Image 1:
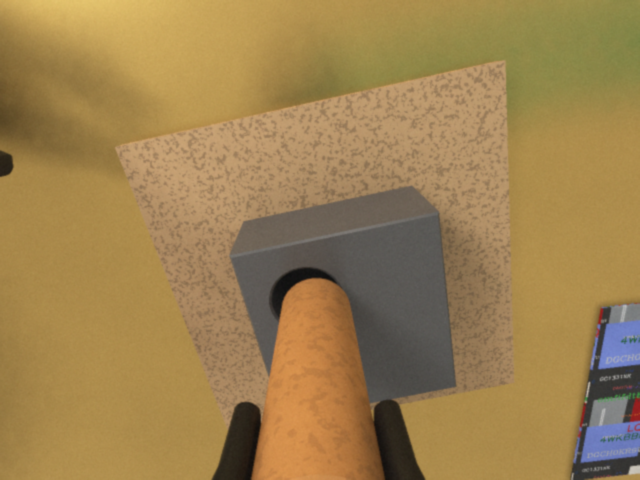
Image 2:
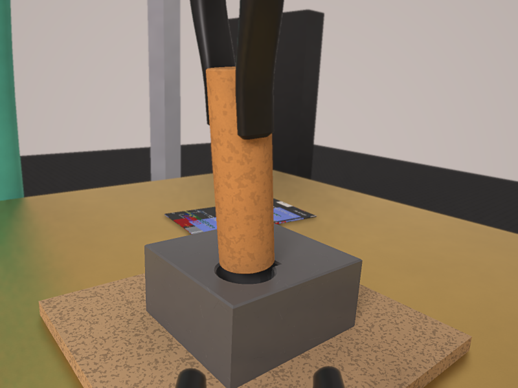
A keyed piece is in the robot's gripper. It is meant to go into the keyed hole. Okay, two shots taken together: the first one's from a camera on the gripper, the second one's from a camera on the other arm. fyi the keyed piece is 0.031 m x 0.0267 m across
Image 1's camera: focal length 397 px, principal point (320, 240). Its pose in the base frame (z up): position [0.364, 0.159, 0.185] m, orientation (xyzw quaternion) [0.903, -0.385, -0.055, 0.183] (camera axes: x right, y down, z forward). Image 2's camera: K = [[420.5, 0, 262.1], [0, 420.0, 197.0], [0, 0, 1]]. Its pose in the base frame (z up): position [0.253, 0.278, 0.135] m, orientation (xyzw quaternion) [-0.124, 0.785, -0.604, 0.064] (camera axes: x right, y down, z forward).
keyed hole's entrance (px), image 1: (306, 300)
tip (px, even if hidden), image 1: (316, 309)
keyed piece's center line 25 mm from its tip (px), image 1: (316, 343)
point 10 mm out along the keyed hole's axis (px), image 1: (307, 314)
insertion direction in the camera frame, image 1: [-0.04, -0.37, 0.93]
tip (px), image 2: (246, 260)
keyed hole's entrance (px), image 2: (245, 269)
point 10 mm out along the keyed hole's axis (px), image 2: (246, 250)
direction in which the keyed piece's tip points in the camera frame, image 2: [0.03, 0.94, 0.33]
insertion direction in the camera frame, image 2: [-0.05, 0.96, 0.26]
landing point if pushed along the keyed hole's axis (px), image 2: (246, 266)
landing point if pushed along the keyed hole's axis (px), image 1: (315, 306)

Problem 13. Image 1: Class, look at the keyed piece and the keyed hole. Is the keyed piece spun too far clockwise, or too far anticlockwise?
anticlockwise

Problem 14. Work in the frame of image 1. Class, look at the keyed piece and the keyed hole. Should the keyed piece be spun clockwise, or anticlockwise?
clockwise

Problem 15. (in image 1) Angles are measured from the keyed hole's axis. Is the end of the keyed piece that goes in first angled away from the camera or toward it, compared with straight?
away

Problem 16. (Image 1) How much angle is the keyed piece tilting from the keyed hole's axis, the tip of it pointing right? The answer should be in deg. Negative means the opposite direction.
1

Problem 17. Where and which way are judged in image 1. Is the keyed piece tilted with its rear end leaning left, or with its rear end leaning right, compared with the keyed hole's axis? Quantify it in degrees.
1° left

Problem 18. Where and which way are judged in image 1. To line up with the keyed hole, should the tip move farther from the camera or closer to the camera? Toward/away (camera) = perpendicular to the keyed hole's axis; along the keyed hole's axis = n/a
closer

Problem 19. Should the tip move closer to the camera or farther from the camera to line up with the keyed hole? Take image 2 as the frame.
closer

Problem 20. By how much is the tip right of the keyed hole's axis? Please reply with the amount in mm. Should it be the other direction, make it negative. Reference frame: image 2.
0
